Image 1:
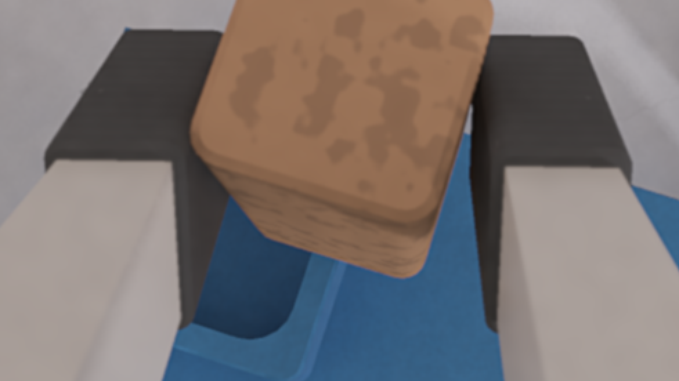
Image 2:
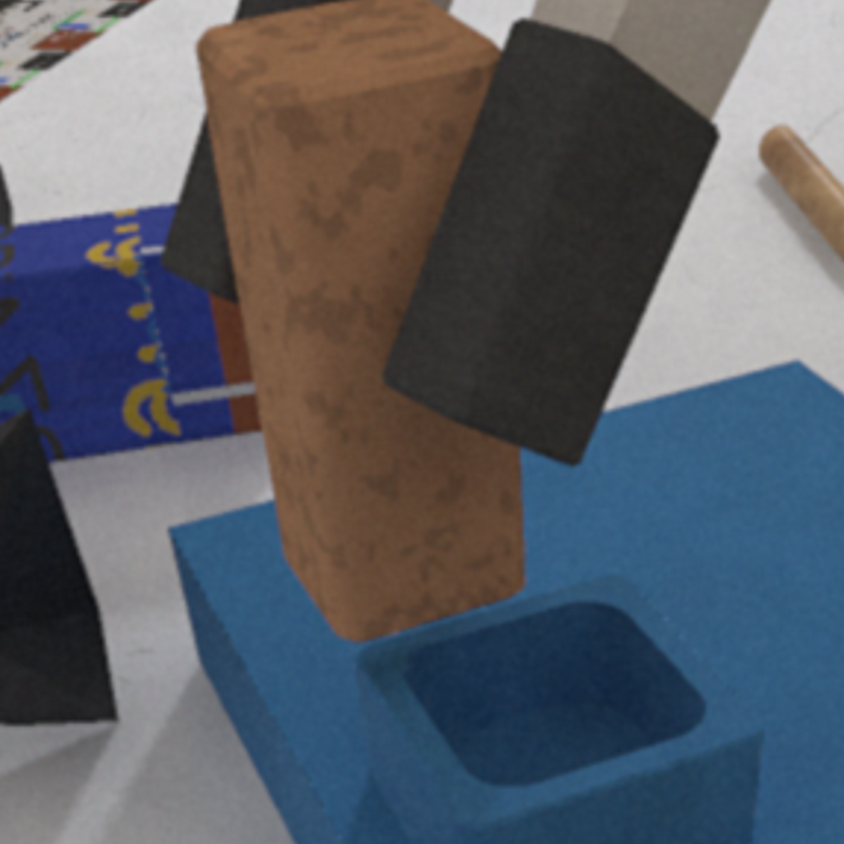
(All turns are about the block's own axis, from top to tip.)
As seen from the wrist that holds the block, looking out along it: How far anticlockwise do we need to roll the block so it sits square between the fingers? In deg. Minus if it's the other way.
16
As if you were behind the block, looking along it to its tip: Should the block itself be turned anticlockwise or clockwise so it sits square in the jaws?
Anticlockwise
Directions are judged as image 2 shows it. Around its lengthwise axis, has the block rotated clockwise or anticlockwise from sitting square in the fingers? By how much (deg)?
Clockwise, 16 degrees
